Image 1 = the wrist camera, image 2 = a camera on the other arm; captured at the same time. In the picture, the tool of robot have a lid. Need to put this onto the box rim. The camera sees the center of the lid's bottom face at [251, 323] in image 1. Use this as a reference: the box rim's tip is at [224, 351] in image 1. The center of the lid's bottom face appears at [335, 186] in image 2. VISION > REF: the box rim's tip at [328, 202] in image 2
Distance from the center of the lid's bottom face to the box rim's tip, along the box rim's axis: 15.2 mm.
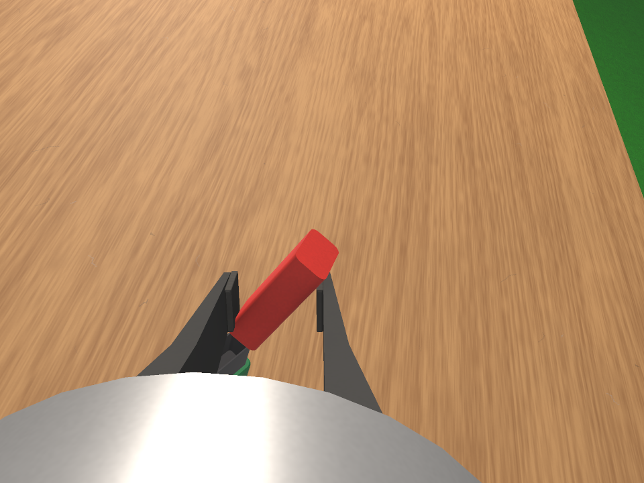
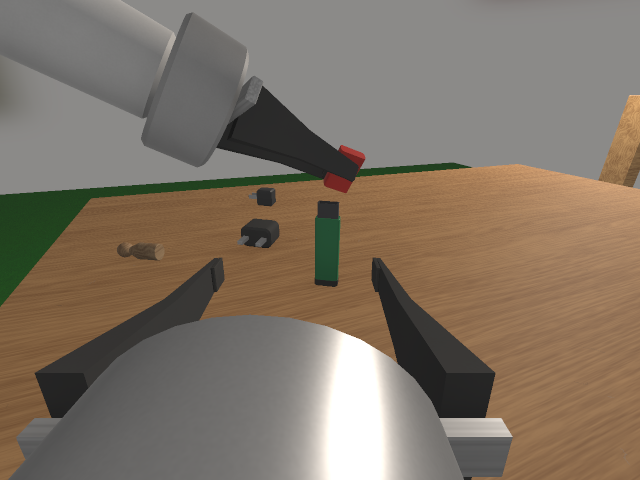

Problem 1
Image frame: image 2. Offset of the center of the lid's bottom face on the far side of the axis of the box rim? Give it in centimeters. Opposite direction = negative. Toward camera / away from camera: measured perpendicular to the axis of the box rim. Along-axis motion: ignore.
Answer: -0.43
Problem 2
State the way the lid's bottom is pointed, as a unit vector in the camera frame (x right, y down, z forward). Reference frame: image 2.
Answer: [-0.40, 0.71, 0.59]
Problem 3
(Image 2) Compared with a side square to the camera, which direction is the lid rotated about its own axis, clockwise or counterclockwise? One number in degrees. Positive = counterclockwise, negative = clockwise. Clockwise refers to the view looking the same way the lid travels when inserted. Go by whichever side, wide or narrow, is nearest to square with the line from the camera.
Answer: 19
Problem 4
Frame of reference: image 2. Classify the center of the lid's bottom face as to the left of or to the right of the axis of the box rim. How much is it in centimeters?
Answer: Right, 0.53 cm
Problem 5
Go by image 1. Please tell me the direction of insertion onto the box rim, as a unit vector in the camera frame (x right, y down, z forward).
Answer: [-0.24, 0.64, 0.73]
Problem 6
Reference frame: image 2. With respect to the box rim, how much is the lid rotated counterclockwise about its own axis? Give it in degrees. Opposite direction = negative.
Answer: 17
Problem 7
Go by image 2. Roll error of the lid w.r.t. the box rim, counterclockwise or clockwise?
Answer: Counterclockwise
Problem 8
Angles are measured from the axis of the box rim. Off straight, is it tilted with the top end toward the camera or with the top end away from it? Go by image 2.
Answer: Top toward
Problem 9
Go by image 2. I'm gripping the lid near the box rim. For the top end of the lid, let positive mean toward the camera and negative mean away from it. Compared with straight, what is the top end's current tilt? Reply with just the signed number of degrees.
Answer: 15
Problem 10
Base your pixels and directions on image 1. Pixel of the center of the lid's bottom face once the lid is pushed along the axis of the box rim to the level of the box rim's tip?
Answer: [244, 348]
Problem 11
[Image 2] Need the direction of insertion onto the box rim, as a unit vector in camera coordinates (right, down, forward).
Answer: [-0.02, 0.91, 0.40]
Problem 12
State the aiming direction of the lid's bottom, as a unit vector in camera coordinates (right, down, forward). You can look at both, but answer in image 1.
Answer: [-0.61, 0.66, 0.44]
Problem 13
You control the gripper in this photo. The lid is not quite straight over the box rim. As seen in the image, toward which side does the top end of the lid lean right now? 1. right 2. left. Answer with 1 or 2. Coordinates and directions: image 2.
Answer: 1
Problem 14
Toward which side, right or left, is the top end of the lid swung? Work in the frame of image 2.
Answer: right
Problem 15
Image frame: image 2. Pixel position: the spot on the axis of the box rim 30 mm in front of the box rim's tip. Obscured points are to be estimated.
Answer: [329, 167]
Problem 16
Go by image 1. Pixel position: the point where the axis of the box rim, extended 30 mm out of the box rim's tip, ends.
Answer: [236, 299]
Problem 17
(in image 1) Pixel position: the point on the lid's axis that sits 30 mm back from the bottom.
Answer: [310, 261]
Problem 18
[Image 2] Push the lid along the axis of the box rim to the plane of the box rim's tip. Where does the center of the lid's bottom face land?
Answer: [334, 204]
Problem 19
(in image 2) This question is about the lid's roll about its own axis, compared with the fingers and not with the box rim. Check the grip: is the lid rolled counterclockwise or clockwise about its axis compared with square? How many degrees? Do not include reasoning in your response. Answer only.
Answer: Clockwise, 17°
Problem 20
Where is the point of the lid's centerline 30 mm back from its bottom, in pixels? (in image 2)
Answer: [351, 156]
